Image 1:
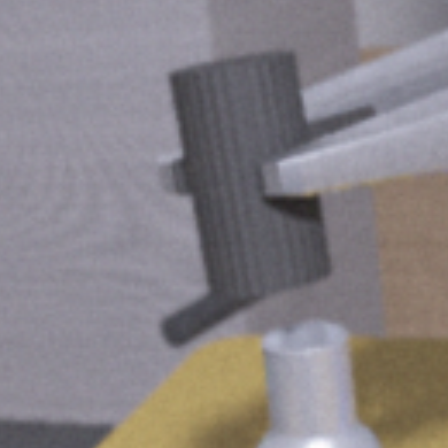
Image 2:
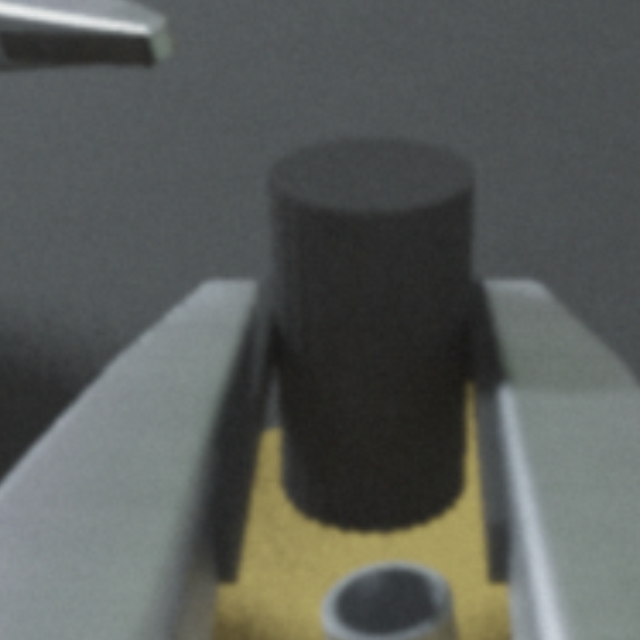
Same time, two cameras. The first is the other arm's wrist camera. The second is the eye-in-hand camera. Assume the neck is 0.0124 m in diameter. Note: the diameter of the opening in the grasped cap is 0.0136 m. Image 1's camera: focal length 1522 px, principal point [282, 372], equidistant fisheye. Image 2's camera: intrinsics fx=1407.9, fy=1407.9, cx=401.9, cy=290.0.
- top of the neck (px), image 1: [304, 336]
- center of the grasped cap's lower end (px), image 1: [270, 280]
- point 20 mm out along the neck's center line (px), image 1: [289, 200]
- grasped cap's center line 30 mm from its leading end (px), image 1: [231, 66]
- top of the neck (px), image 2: [387, 600]
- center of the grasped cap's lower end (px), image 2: [374, 480]
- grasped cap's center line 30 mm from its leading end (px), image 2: [371, 179]
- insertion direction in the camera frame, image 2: [0.11, 0.90, 0.43]
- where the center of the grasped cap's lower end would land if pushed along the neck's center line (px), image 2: [386, 566]
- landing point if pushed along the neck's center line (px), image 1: [278, 347]

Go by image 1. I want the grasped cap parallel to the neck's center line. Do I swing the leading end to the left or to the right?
left

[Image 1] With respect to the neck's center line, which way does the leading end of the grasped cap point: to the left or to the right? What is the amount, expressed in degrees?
right, 4 deg

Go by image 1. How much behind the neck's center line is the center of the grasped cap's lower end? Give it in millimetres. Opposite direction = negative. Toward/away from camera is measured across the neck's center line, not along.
-3.5

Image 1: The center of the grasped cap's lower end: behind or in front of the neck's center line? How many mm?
in front, 3.5 mm

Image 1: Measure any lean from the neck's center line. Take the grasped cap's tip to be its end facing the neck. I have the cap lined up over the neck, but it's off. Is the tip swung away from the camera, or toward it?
Toward the camera.

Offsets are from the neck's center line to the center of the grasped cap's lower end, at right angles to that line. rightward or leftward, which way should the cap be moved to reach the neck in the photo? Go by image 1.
rightward

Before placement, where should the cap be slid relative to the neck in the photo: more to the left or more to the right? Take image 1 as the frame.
It should be slid more to the right.

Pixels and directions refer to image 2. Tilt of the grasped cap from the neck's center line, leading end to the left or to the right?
left

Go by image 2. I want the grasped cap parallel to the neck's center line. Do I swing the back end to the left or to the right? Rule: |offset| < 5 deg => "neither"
left
